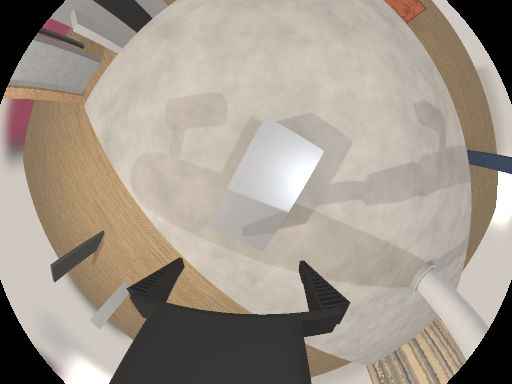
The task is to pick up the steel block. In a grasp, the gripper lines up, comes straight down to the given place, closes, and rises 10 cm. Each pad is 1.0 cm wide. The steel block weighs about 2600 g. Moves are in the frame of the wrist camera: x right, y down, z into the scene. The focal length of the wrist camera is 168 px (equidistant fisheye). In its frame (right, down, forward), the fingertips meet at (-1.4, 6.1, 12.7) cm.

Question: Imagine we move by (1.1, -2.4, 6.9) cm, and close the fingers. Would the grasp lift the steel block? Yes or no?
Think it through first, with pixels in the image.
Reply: Open fingertips: (213, 222) and (294, 221)
Their height above the table: 1.5 cm
Way in: clear.
The fingers overlap it by 3.1 cm from their tips.
They meet a corner or a slope.
That's too steep for friction to hold.
Answer: No
